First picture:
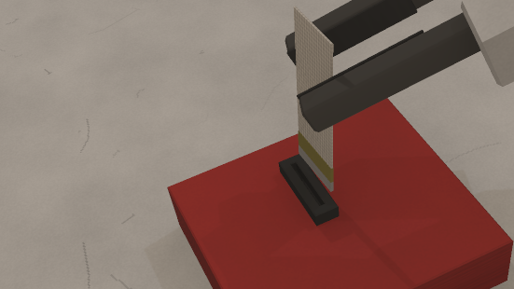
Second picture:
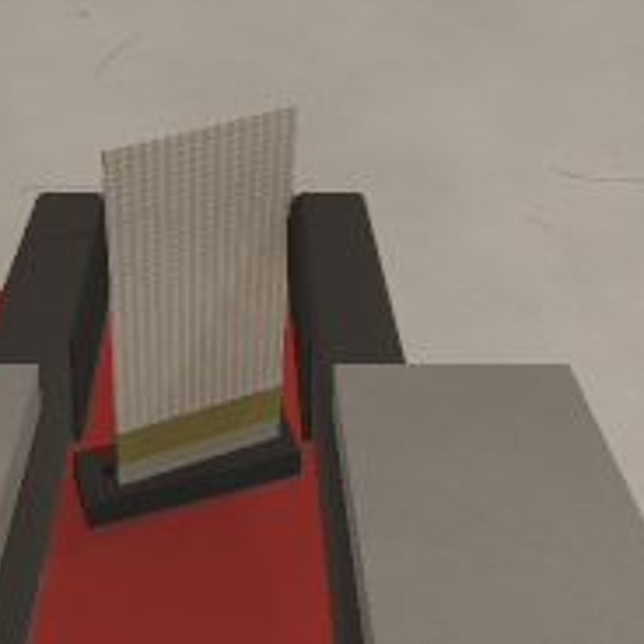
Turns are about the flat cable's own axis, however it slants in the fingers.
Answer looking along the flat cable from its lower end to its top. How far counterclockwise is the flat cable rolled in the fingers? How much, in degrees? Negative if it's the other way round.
-20.6
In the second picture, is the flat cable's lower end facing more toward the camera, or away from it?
away
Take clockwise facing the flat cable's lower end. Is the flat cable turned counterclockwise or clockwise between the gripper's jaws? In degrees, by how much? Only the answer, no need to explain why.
clockwise, 20.6°
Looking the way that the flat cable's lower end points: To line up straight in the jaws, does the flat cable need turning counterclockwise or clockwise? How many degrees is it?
clockwise, 20.6°
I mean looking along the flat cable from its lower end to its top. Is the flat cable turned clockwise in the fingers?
yes
